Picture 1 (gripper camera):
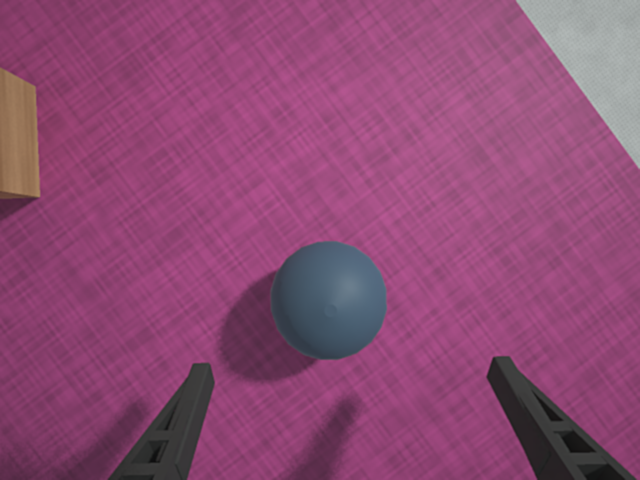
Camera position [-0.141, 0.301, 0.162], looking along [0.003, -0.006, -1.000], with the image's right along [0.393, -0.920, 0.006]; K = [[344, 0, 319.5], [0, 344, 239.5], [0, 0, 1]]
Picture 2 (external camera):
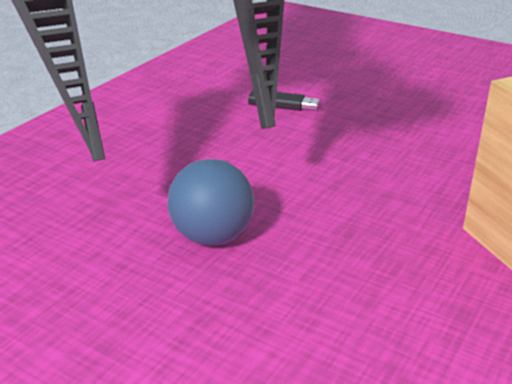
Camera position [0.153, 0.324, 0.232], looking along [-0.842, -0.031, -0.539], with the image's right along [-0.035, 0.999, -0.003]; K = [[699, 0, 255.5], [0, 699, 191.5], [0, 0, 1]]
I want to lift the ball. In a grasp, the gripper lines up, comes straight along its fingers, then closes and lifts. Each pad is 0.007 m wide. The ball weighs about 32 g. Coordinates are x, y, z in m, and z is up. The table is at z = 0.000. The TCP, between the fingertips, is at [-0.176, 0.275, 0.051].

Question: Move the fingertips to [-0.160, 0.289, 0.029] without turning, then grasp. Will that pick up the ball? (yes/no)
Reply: yes
